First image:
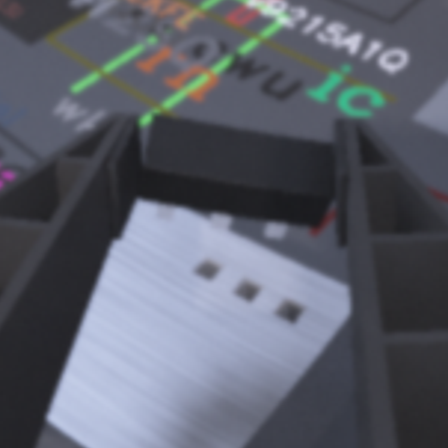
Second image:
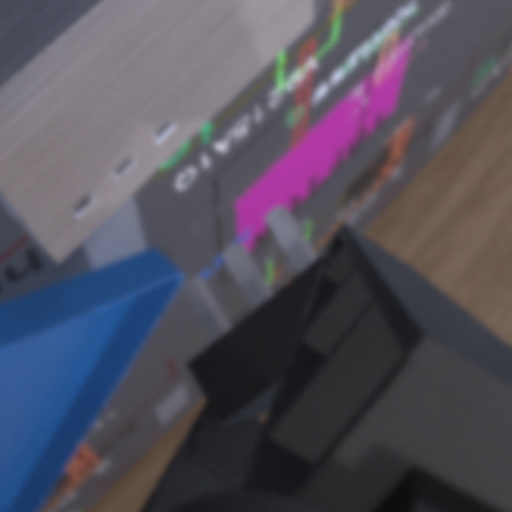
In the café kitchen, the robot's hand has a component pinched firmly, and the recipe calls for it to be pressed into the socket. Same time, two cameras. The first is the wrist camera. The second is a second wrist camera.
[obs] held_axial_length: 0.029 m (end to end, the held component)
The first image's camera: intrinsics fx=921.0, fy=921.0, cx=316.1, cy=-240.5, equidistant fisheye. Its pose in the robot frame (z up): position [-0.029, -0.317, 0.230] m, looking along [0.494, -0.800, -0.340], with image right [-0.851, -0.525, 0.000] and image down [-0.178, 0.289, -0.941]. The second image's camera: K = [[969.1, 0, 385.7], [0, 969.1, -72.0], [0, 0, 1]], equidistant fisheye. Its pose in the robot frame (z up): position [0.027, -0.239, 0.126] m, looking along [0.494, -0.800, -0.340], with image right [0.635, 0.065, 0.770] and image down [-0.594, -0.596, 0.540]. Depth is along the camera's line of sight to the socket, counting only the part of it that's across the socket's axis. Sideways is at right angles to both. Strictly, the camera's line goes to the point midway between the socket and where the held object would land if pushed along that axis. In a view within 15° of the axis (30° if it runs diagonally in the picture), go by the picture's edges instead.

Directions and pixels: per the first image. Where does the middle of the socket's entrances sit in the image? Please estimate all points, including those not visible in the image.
(248, 289)
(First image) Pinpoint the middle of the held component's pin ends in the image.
(219, 222)
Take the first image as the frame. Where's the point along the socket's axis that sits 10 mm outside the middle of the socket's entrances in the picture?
(246, 265)
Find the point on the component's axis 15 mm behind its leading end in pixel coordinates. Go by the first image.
(230, 189)
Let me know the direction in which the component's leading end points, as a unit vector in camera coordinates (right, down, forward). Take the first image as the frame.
[-0.23, 0.82, 0.53]
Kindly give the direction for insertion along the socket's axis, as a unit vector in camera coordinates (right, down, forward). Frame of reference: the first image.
[0.00, 0.94, 0.34]
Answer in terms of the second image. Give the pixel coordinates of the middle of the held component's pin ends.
(232, 248)
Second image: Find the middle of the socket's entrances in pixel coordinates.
(125, 167)
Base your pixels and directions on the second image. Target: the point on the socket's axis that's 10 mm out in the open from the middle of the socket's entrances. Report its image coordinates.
(158, 197)
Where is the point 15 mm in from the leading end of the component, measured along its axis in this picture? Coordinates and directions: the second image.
(270, 311)
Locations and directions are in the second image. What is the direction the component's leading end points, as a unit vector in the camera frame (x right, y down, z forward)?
[-0.54, -0.66, 0.53]
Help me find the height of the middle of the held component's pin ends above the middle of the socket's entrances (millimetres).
30.8
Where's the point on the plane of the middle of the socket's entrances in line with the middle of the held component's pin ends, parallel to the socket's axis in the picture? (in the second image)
(125, 151)
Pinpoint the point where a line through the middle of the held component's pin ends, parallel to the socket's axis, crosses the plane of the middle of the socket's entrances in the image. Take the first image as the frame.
(228, 303)
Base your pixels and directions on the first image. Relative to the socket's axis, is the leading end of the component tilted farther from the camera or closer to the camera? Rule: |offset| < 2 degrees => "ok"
farther
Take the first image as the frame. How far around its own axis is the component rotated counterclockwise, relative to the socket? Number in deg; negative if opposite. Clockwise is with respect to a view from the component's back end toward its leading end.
32
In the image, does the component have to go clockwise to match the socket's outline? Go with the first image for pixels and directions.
Yes.
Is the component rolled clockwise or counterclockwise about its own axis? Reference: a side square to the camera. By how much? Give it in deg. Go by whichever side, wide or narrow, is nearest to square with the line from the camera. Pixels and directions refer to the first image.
11 degrees counterclockwise
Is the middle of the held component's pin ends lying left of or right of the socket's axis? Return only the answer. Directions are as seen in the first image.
left
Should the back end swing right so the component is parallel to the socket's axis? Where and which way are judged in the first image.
no
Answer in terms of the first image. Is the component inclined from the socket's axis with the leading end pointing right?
no
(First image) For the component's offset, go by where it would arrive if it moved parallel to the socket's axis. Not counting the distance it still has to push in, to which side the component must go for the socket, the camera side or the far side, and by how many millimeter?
To the far side, 3.9 mm.
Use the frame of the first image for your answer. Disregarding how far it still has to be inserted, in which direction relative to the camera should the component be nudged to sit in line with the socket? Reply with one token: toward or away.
away
